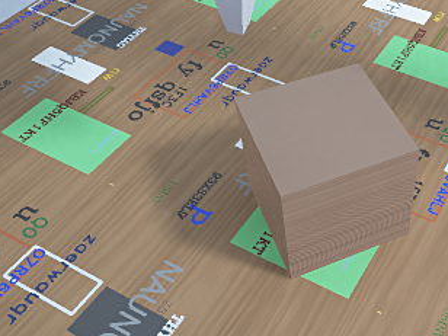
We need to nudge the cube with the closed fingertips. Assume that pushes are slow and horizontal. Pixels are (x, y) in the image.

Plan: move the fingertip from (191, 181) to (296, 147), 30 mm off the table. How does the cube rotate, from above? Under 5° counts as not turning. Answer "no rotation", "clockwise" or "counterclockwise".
clockwise
